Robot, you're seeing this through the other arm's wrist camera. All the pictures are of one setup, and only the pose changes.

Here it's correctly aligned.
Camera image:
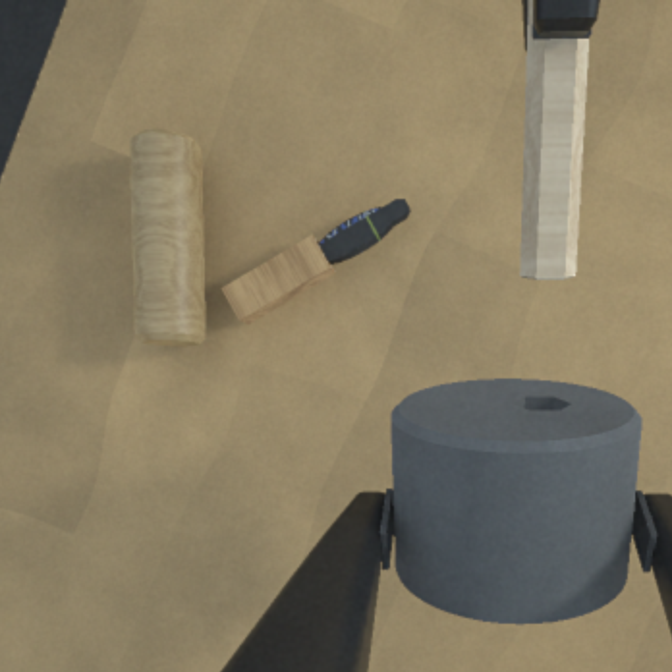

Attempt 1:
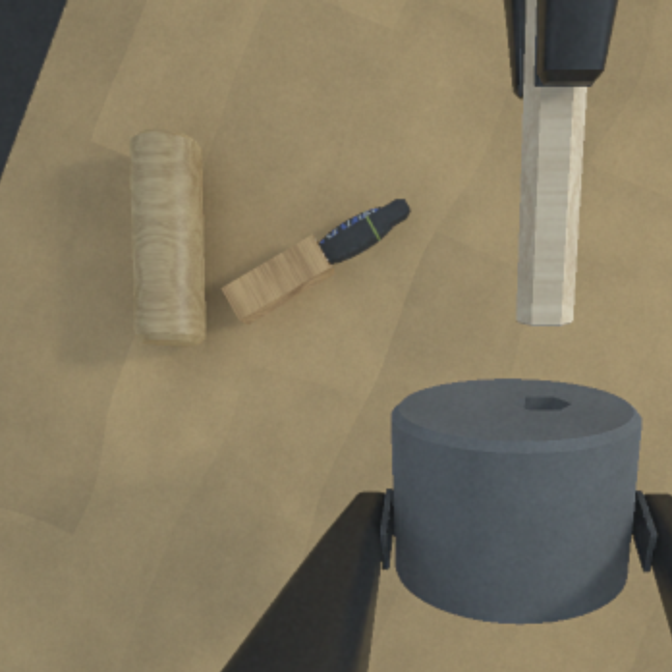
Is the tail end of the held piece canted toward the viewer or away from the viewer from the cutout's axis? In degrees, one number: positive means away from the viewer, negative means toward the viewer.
0

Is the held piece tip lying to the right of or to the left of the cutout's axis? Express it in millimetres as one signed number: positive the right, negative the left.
0

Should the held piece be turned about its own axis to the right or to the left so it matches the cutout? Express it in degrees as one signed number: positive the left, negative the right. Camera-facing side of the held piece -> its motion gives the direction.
-2

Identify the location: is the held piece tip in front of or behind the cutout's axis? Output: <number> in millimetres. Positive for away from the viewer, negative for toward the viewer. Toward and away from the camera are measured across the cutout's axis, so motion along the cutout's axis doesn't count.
-6
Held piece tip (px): (544, 323)
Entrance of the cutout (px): (542, 403)
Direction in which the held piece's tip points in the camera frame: [0.01, 0.94, 0.33]
